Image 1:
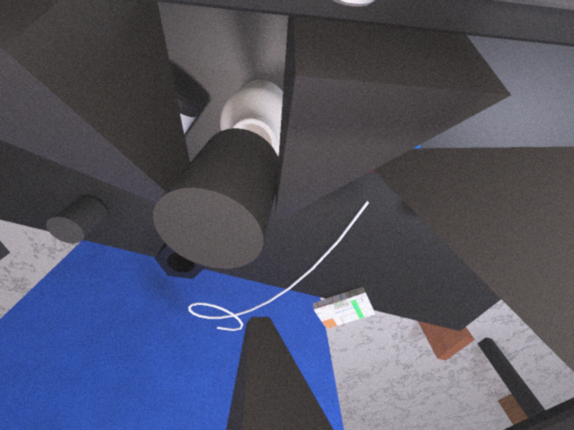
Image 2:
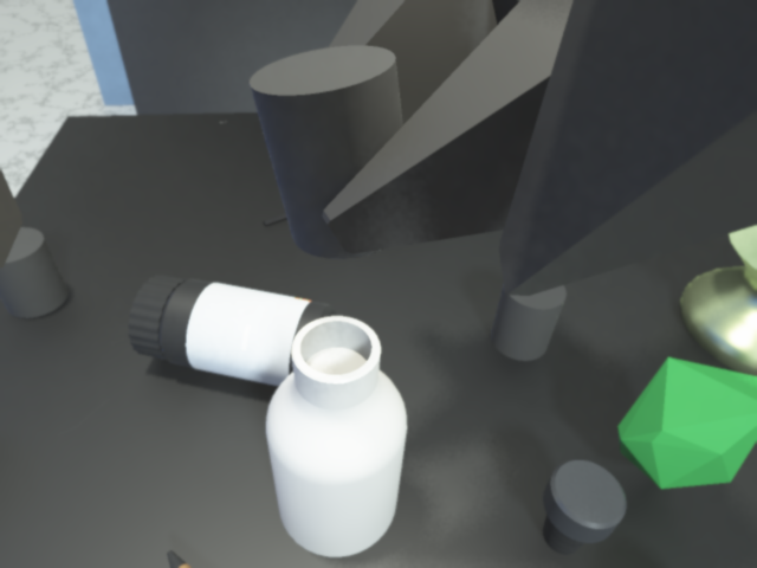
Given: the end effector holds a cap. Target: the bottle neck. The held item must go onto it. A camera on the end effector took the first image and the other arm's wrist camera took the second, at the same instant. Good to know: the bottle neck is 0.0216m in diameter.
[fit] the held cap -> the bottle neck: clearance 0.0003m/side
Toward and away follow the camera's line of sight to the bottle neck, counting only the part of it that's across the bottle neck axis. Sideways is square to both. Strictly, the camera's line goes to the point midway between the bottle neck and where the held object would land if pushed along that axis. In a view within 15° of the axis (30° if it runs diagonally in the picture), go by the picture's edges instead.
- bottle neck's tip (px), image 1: (251, 144)
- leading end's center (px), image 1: (242, 166)
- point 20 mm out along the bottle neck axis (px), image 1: (247, 160)
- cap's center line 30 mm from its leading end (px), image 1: (210, 231)
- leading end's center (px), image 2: (352, 223)
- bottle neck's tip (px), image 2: (336, 346)
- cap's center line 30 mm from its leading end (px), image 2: (323, 73)
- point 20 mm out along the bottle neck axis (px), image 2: (335, 285)
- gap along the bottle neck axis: 35 mm
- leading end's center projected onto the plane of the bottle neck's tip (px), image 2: (350, 341)
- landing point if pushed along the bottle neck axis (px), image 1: (251, 135)
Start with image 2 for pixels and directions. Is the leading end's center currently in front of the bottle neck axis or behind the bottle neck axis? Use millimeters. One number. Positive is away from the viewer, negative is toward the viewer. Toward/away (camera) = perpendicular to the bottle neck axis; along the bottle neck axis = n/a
2
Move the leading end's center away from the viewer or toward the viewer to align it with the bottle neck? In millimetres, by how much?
toward, 2 mm
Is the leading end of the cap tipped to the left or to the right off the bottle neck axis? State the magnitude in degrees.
right, 10°
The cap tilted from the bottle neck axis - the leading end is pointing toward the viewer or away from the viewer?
toward
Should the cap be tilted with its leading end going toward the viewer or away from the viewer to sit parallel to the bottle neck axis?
away
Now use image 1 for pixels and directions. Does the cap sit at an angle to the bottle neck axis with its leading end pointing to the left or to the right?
right
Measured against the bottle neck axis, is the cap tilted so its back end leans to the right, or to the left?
left
